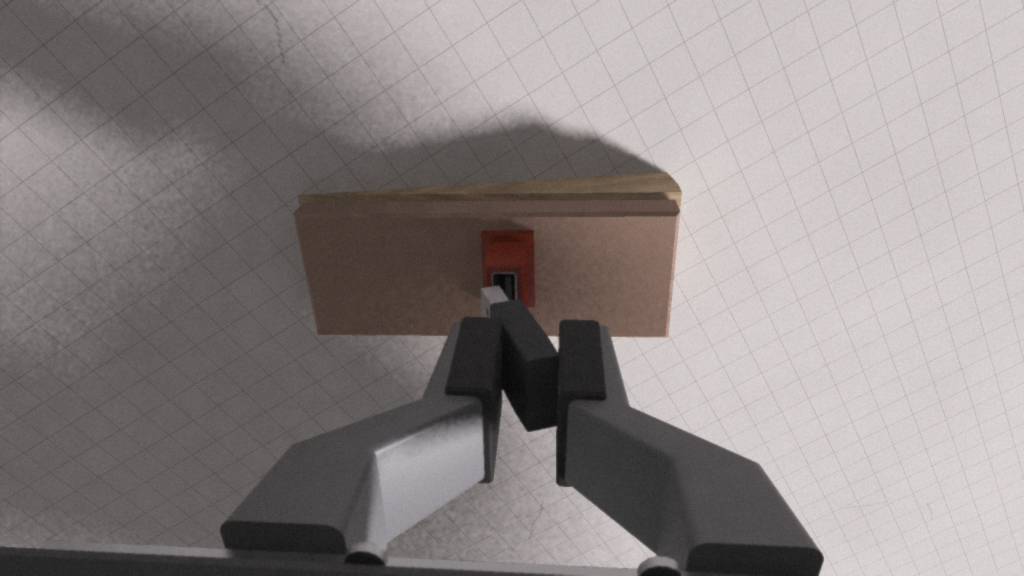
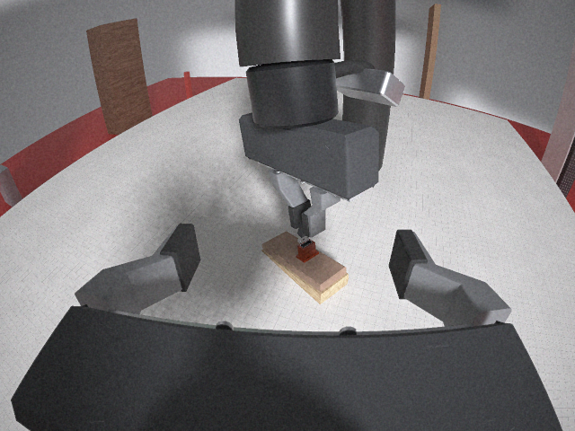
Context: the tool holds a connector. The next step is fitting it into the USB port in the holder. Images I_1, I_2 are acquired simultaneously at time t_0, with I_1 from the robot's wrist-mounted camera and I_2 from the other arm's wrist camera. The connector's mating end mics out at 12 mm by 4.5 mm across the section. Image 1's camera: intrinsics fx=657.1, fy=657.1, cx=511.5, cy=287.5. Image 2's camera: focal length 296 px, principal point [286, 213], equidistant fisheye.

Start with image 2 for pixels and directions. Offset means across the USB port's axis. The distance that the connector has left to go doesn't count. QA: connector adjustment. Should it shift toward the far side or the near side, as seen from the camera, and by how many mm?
Near side, 1.6 mm

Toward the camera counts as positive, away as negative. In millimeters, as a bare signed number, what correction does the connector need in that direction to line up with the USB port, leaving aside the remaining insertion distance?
1.6

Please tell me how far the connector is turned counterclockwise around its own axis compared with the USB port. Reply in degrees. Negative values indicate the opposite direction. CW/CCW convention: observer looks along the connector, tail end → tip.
-2

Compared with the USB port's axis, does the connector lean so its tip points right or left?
Left

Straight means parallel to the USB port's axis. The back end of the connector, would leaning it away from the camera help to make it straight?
Yes

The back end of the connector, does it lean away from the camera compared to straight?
No

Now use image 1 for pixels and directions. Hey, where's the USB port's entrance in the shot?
[504, 297]

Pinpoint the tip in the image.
[490, 309]

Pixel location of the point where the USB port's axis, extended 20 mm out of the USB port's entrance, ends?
[497, 344]

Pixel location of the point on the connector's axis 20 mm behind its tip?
[517, 352]

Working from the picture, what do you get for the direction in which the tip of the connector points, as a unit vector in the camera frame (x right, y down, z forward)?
[-0.30, -0.41, 0.86]

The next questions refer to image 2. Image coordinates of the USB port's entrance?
[306, 243]

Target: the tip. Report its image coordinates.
[303, 240]

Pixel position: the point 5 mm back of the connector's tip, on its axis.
[304, 237]

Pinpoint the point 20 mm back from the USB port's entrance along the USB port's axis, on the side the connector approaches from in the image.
[304, 227]

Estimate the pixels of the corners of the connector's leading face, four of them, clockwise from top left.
[297, 241], [306, 236], [308, 239], [299, 244]

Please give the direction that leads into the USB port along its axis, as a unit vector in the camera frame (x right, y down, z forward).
[0.11, 0.86, 0.51]

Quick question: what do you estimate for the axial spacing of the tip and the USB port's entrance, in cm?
0.35

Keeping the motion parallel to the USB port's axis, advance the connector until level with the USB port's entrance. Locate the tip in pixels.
[303, 243]

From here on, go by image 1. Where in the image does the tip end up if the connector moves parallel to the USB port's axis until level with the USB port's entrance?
[491, 302]
